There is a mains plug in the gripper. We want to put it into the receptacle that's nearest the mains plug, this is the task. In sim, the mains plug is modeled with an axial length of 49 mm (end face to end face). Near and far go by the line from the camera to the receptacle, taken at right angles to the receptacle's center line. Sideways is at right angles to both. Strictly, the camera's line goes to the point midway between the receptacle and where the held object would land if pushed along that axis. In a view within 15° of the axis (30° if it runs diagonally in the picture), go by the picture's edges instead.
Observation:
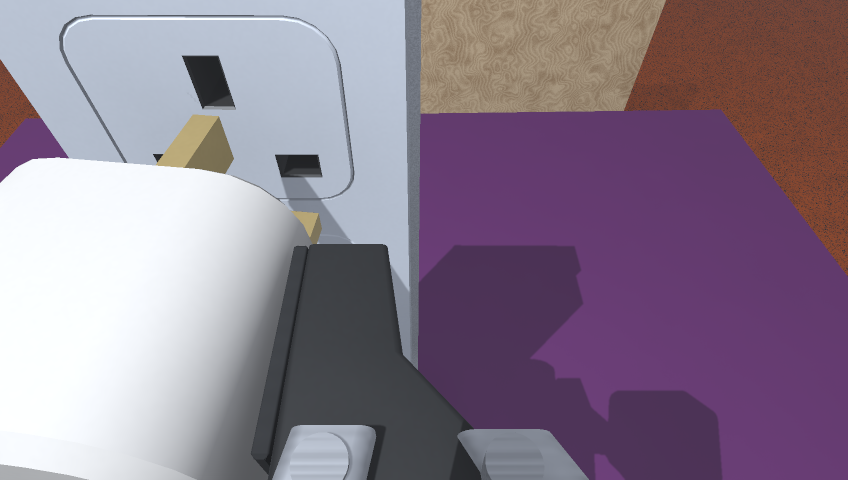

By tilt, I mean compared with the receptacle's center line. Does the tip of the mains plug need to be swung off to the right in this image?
No.
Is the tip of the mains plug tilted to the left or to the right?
The tip is tilted to the right.
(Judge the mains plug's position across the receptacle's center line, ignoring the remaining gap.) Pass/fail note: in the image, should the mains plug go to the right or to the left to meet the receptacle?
To the left
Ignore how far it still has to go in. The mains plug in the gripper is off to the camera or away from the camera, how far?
Away from the camera, 2.9 mm.
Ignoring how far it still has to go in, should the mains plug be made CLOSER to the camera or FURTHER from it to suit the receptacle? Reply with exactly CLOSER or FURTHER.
CLOSER
